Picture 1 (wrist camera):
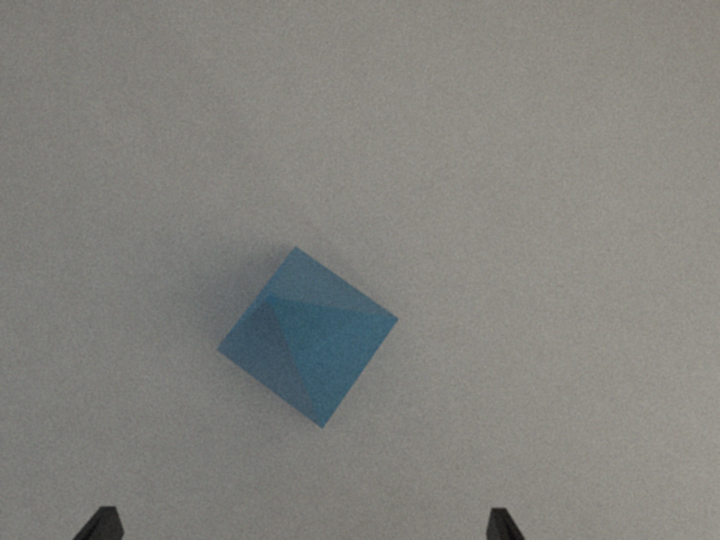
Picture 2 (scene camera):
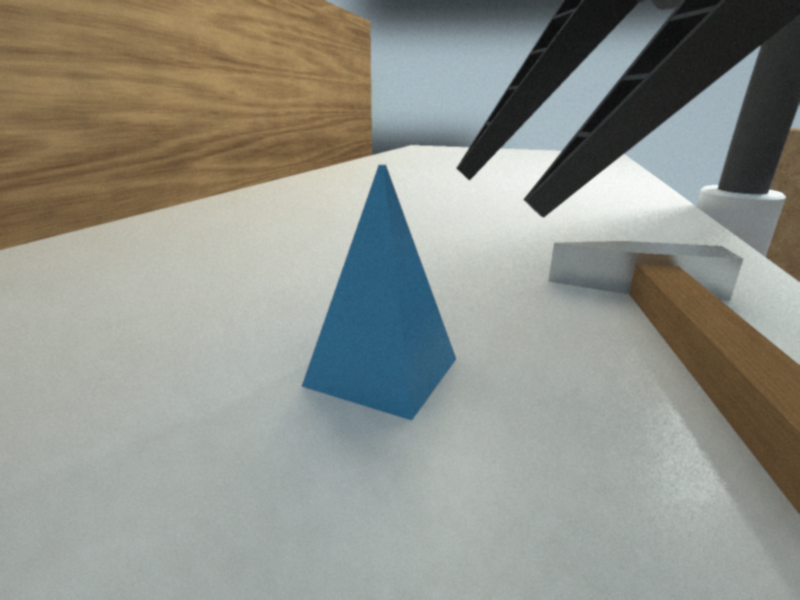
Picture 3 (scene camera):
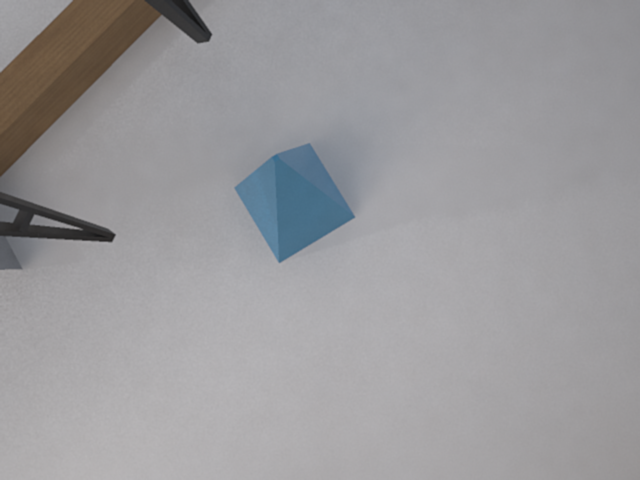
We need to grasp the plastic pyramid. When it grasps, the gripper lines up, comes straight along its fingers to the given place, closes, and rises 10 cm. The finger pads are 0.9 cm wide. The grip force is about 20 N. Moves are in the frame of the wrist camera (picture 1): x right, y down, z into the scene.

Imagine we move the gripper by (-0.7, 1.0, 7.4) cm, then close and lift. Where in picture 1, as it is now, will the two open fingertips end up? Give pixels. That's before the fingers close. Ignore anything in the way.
(198, 445) and (417, 446)

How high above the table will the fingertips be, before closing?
0.9 cm

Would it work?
No

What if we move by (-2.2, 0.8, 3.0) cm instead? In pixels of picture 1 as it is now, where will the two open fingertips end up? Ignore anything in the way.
(95, 494) and (384, 495)

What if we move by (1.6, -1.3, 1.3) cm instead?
(209, 441) and (536, 443)

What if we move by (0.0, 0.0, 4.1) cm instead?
(185, 451) and (453, 452)
